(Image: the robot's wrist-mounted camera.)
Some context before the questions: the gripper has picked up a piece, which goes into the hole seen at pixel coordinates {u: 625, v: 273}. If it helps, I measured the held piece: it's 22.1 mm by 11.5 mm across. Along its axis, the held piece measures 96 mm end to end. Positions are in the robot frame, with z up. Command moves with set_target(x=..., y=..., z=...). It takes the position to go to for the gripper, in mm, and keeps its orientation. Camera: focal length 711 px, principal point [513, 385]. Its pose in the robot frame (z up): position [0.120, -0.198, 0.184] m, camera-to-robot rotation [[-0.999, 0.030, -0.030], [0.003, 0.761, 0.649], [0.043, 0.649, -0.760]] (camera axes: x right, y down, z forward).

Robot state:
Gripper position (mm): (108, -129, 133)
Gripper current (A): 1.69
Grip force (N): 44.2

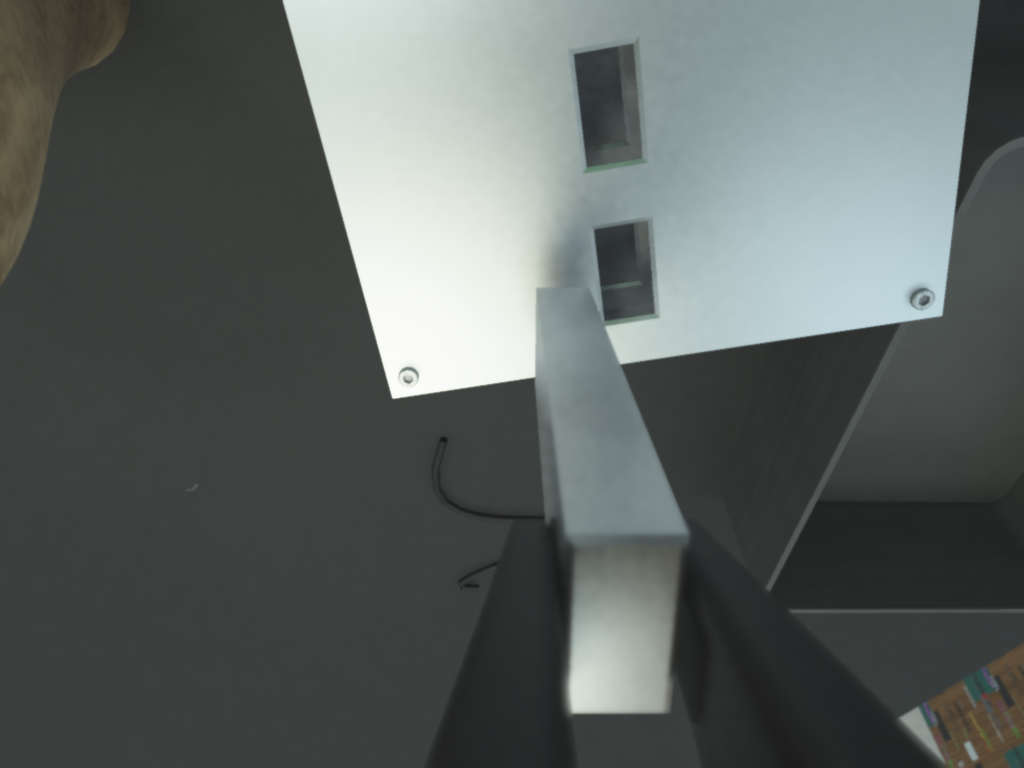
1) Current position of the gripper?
(108, -129, 133)
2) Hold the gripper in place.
set_target(x=108, y=-129, z=133)
